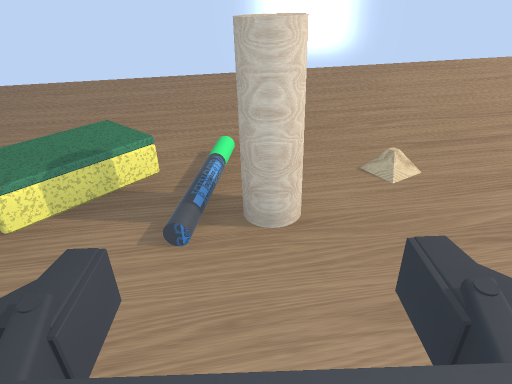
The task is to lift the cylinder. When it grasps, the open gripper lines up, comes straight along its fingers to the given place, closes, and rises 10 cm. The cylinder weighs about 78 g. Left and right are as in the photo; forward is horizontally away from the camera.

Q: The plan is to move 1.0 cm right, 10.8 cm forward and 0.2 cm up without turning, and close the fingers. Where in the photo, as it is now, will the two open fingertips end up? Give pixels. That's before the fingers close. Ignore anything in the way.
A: (202, 133) and (346, 128)

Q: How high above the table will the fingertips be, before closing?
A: 6.0 cm

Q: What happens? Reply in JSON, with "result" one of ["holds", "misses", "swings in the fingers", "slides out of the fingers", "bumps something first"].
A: {"result": "slides out of the fingers"}
